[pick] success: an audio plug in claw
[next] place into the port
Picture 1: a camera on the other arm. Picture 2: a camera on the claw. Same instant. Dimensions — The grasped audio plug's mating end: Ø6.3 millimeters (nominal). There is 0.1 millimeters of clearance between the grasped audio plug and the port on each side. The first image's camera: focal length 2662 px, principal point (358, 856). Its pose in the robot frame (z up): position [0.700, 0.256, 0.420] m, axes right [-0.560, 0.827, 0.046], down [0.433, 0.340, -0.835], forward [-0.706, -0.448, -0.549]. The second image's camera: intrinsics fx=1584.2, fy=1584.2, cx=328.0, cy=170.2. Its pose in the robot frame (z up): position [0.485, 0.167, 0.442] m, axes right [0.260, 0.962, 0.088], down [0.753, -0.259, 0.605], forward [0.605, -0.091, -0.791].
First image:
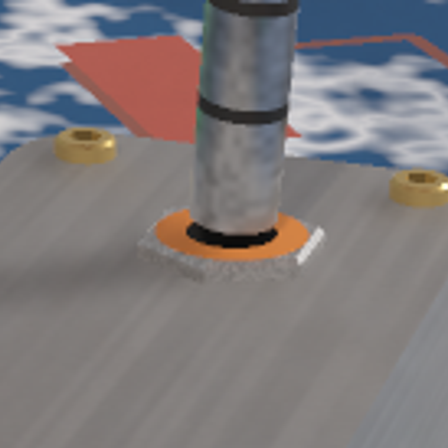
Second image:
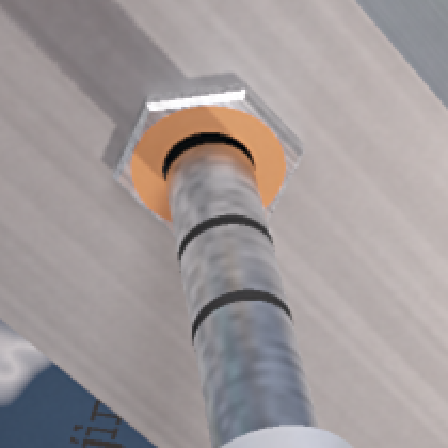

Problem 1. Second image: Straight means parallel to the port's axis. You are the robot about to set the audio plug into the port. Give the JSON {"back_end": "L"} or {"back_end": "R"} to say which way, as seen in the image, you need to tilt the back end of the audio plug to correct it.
{"back_end": "L"}

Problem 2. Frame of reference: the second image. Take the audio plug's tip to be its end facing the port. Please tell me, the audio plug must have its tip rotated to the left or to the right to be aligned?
To the right.

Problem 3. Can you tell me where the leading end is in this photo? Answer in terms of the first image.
(231, 227)

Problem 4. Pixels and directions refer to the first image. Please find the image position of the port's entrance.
(231, 232)

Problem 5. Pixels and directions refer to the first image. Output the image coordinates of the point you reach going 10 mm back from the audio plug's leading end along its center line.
(244, 92)

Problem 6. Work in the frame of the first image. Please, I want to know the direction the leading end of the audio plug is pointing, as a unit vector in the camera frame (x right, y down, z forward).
[-0.11, 0.79, 0.61]

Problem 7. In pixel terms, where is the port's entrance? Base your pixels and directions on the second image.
(208, 168)

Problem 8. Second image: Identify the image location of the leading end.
(208, 172)

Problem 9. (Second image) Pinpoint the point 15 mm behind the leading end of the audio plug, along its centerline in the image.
(238, 312)

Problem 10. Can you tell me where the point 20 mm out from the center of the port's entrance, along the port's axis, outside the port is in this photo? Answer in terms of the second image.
(217, 366)

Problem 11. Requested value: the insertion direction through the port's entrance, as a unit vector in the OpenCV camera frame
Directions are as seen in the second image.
[-0.09, -0.61, 0.79]

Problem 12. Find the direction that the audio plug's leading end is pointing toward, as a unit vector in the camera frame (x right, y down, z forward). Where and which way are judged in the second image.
[-0.19, -0.59, 0.78]

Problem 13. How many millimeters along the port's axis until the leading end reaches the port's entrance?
0.4 mm

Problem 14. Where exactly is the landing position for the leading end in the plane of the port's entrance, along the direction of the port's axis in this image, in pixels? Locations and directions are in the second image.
(208, 168)

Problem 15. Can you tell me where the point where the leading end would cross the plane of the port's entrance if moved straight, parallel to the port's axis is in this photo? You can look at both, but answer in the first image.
(231, 232)

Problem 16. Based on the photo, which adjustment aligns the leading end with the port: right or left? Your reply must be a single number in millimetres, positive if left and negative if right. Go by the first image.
0.0

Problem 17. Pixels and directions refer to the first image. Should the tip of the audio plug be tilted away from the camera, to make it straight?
No

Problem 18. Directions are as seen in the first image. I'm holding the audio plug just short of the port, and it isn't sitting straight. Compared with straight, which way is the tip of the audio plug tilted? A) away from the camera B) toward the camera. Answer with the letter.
A
